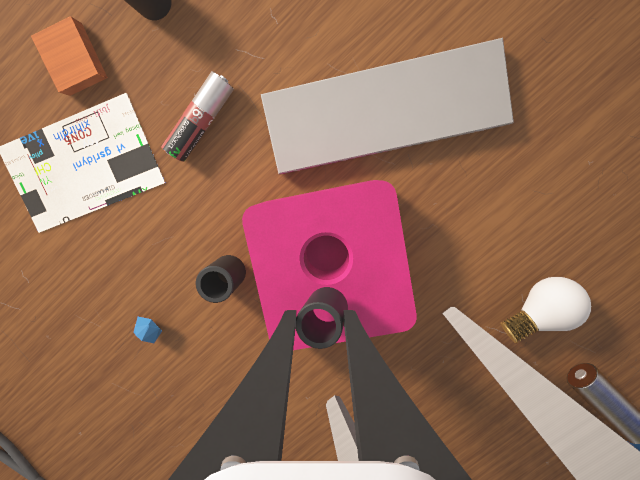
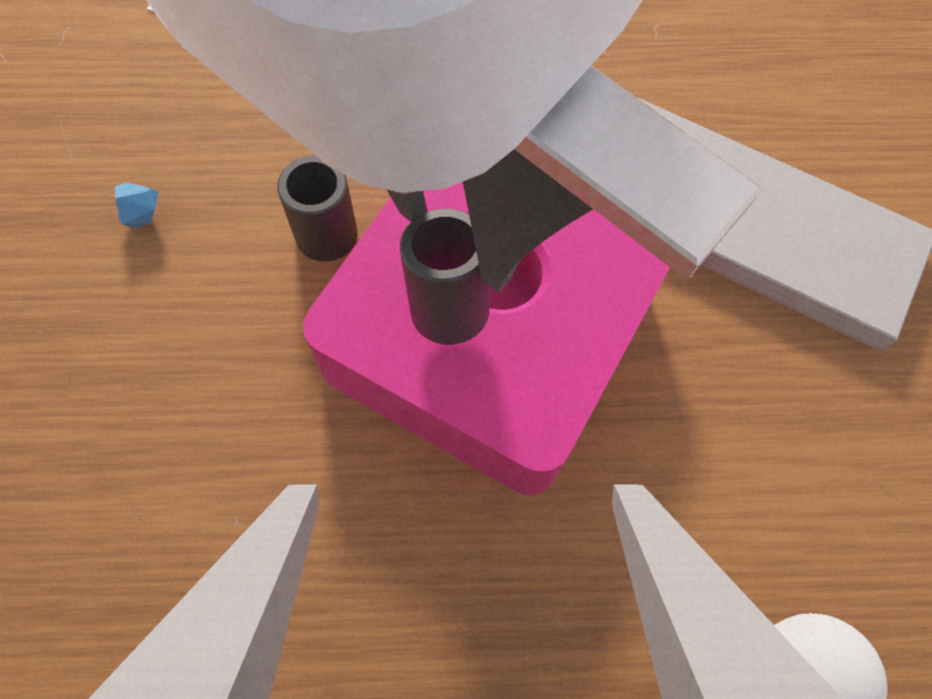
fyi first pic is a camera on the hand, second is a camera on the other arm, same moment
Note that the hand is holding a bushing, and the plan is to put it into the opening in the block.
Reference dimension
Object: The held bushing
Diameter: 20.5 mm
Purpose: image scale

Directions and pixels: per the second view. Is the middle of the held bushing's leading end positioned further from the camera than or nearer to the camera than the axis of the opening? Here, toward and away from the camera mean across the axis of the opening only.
nearer

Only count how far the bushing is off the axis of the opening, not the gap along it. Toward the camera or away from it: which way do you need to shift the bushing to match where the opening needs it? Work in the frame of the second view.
Away

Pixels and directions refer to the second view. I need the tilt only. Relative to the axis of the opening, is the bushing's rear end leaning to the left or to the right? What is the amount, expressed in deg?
left, 3°

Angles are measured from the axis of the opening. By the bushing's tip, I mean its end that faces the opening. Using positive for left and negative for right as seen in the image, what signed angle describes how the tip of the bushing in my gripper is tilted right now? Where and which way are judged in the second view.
-3°

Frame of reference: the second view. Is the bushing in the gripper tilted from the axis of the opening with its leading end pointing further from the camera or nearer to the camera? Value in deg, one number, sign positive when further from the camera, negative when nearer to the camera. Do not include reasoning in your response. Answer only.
-7

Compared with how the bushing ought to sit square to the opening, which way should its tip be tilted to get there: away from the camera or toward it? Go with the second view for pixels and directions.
Away from the camera

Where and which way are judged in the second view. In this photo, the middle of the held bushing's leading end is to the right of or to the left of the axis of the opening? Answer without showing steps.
left

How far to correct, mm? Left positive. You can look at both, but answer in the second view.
-12.8 mm
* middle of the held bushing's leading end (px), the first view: [327, 307]
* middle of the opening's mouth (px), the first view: [326, 258]
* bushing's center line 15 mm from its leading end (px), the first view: [323, 316]
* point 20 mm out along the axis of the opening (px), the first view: [325, 267]
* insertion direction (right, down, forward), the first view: [0.04, -0.16, 0.99]
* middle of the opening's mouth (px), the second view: [501, 268]
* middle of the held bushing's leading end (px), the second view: [450, 310]
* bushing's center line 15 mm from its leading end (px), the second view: [447, 277]
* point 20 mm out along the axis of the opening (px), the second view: [506, 231]
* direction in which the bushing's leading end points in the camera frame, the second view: [0.03, 0.47, 0.88]
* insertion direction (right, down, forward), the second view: [-0.02, 0.37, 0.93]
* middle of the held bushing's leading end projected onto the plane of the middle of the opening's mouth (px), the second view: [449, 325]
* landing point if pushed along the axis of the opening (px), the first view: [327, 300]
